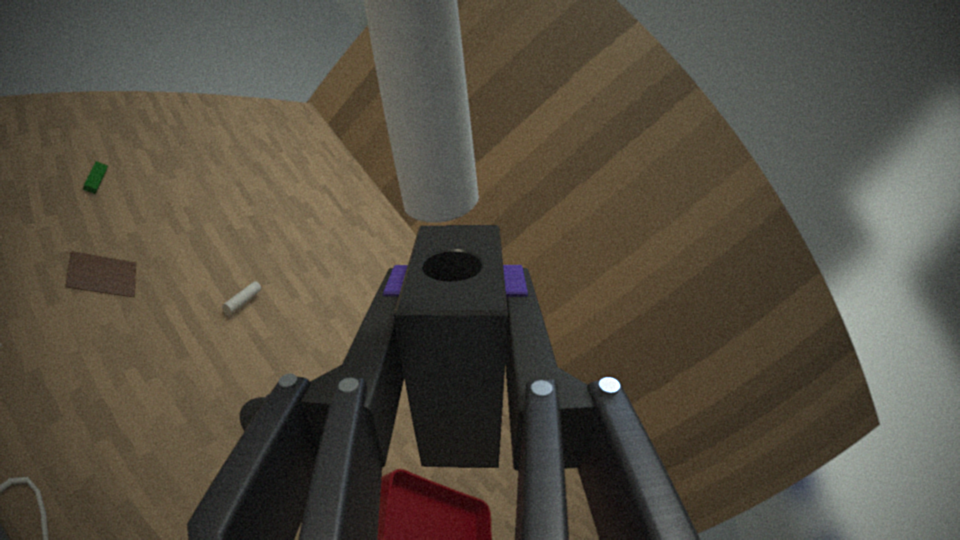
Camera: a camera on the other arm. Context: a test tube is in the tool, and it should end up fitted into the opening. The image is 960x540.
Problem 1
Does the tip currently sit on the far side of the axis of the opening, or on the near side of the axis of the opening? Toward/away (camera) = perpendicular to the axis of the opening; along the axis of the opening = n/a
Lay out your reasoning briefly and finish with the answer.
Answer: Tip at (441, 204), opening at (451, 264)
Gap along the axis ≈ 27.2 mm
Pushed straight in, it lands at (446, 298)
Its miss has a component of 33.8 px to the near side
Scale that way ≈ 1.89 px/mm
Offset = 33.8 / 1.89 = 17.9 mm
=> Near side

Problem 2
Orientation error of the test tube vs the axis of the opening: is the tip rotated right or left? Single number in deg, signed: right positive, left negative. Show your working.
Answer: Tip at (441, 204)
30 mm back along its center line: (422, 80)
If it were straight, that would be at (437, 76)
The difference has a component of 14.7 px left
At about 4.8 px/mm, that's 14.7 / 4.8 = 3.1 mm
Its rear end leans asin(3.1 / 30) = 6° that way, so its tip points right
=> 6

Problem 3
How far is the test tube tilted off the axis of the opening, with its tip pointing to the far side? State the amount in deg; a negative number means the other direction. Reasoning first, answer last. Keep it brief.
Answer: If it were straight, the test tube would be seen about 68° from end-on
It's seen about 61° from end-on
Its rear end leans 68 - 61 = 7° to the near side, so its tip points to the far side
=> 7

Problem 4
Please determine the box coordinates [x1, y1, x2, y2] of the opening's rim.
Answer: [422, 249, 481, 280]

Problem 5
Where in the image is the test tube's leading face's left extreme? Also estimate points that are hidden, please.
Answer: (408, 208)

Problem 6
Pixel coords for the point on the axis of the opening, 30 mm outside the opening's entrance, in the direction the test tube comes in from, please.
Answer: (448, 170)
